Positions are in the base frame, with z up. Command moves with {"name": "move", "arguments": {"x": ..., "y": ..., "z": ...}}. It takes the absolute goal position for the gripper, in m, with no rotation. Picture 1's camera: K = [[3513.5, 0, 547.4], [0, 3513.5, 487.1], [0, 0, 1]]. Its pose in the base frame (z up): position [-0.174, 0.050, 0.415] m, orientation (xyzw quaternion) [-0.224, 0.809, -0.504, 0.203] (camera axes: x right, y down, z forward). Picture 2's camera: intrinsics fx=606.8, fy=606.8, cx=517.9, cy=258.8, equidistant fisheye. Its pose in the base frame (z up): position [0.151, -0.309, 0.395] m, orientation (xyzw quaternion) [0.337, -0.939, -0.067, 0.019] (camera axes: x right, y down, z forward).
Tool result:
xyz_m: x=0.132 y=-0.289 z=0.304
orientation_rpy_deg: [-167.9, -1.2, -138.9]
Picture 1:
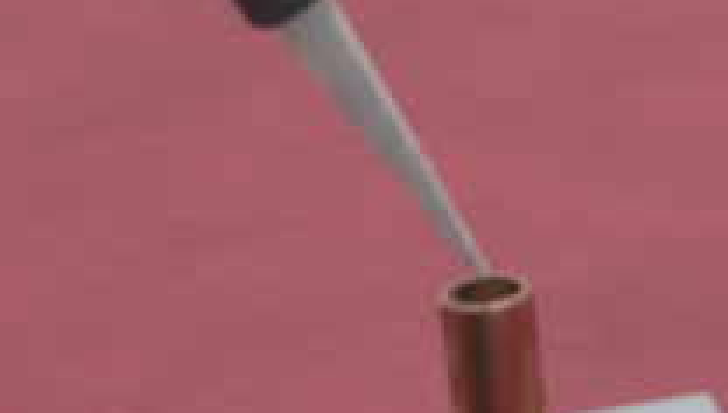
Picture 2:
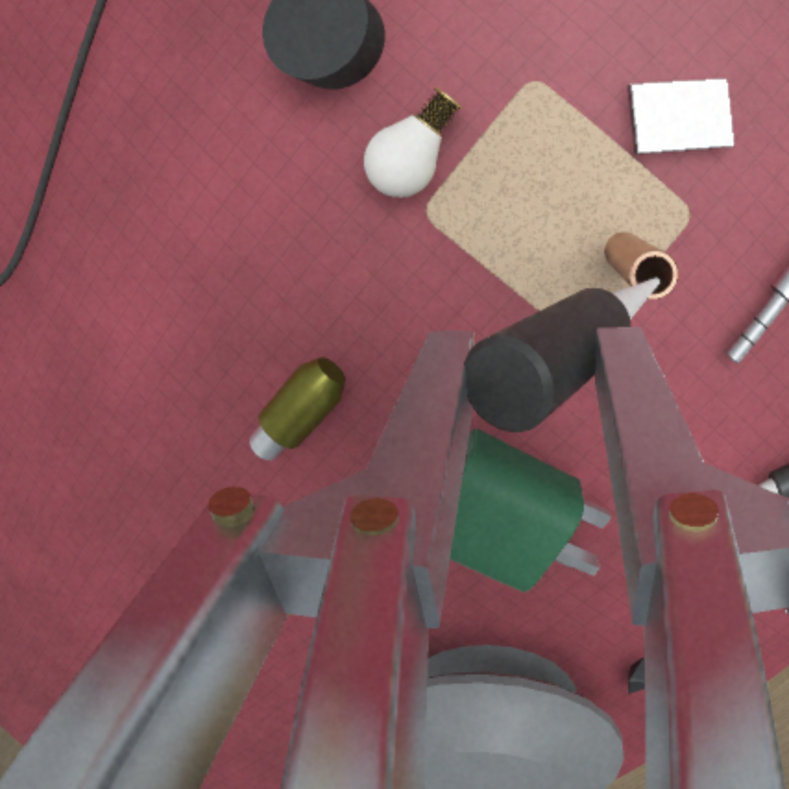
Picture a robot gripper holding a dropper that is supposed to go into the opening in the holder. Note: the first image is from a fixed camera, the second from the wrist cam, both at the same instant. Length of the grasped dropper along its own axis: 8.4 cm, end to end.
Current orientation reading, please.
[-167.9, -1.2, -138.9]
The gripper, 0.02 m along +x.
{"name": "move", "arguments": {"x": 0.152, "y": -0.289, "z": 0.304}}
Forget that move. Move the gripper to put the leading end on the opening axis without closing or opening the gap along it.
{"name": "move", "arguments": {"x": 0.133, "y": -0.290, "z": 0.304}}
